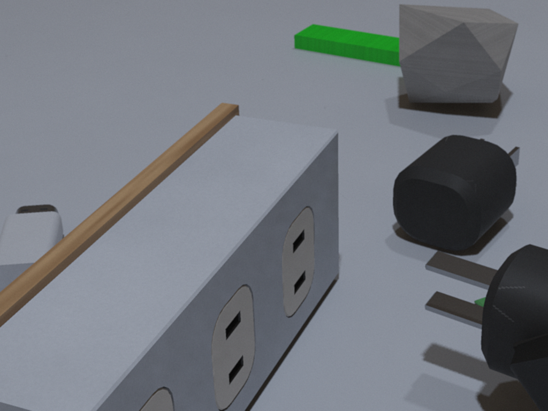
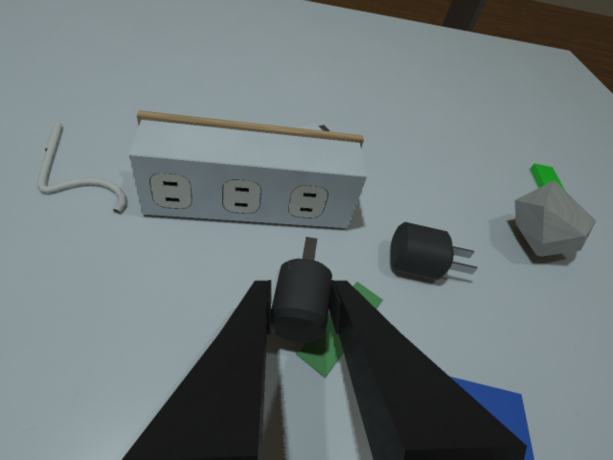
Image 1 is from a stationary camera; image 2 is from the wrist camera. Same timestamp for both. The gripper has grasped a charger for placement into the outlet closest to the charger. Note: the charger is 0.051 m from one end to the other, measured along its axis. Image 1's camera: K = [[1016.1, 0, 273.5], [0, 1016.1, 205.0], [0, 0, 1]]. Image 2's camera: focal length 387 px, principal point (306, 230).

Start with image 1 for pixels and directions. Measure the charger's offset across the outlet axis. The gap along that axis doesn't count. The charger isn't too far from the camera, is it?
No, it isn't.
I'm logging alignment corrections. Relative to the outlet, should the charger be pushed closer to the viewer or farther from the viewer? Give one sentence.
It should be pushed farther from the viewer.
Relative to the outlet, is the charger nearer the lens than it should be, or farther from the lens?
Nearer
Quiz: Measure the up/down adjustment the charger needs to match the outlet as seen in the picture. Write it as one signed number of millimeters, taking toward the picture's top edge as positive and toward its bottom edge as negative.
-1.8 mm
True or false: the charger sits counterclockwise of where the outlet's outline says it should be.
True.
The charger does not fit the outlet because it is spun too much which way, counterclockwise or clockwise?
counterclockwise
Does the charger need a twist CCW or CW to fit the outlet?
It needs a 6° twist CW.
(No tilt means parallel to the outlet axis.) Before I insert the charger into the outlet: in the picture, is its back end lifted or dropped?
Dropped
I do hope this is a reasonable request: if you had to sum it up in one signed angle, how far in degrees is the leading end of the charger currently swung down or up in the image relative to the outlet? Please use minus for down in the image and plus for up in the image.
+7°
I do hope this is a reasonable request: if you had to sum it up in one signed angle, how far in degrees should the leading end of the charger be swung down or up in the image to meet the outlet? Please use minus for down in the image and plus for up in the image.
-7°
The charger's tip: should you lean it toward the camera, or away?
toward
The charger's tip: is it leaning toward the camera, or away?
away
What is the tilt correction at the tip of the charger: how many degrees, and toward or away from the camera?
8° toward the camera
